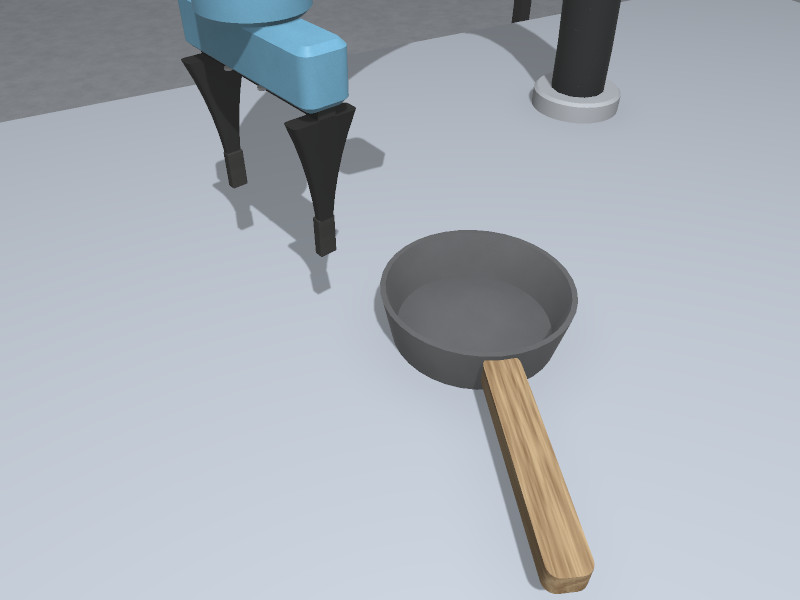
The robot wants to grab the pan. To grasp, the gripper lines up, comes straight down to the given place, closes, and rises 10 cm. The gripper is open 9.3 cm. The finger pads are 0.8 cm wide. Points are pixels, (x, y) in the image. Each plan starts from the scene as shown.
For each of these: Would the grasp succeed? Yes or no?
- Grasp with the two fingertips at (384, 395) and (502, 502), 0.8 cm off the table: No
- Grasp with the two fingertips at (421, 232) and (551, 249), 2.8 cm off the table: No
